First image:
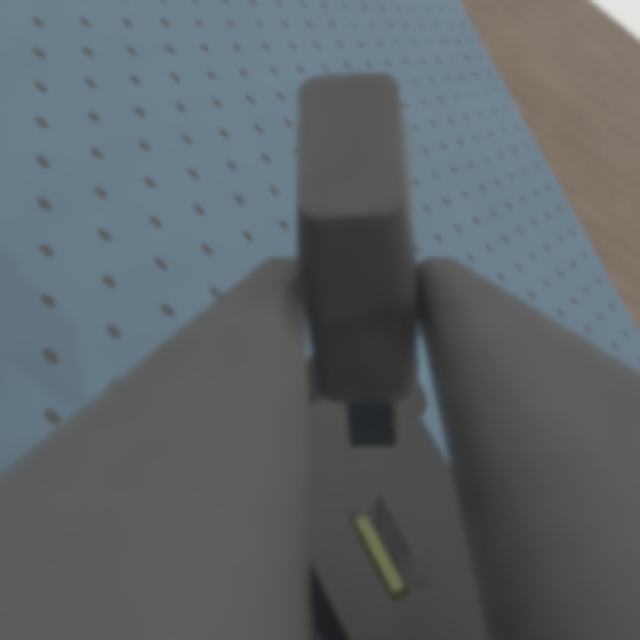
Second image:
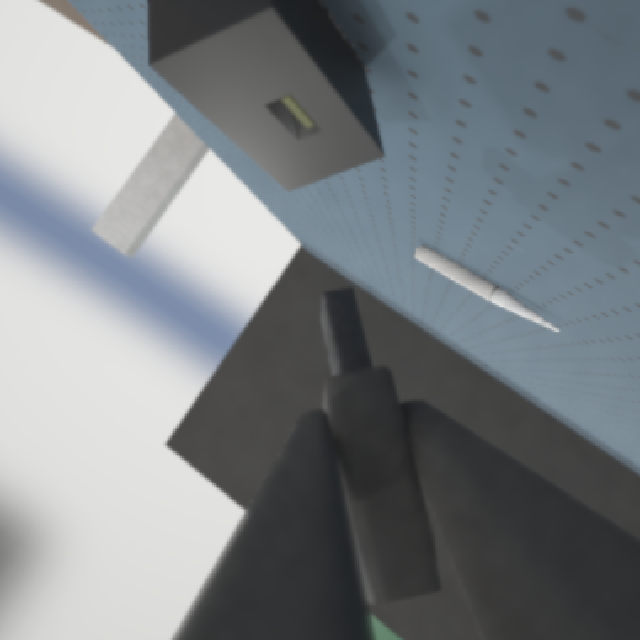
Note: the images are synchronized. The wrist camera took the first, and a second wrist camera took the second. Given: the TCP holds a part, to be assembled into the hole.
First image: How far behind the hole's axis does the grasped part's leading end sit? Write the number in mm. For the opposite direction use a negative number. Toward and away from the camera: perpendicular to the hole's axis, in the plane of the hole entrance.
3.0
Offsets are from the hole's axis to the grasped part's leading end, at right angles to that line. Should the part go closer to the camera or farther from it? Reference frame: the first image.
Closer
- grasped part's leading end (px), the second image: [336, 303]
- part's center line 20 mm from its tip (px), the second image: [368, 443]
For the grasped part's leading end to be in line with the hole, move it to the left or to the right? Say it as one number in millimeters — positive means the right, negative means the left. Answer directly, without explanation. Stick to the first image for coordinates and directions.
2.5
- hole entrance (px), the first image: [386, 547]
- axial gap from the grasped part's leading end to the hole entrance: 31.9 mm
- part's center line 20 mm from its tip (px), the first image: [361, 277]
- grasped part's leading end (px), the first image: [371, 392]
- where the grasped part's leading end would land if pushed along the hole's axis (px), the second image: [307, 128]
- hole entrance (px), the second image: [294, 118]
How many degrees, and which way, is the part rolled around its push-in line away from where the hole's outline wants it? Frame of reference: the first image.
25.4° clockwise.
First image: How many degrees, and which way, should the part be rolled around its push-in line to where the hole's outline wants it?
25.4° counterclockwise.
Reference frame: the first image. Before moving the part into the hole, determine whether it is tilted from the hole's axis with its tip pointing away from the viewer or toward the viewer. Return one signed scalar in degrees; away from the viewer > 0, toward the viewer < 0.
-0.9
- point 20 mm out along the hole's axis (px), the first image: [391, 474]
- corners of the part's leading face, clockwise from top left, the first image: [347, 341], [392, 339], [397, 447], [350, 448]
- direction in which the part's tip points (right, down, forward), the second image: [-0.18, -0.86, 0.48]
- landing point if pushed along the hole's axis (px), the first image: [366, 521]
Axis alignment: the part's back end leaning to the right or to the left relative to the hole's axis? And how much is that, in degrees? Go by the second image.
3.4 degrees right
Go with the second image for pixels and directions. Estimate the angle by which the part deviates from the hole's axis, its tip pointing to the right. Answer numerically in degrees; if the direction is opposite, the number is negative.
-3.4
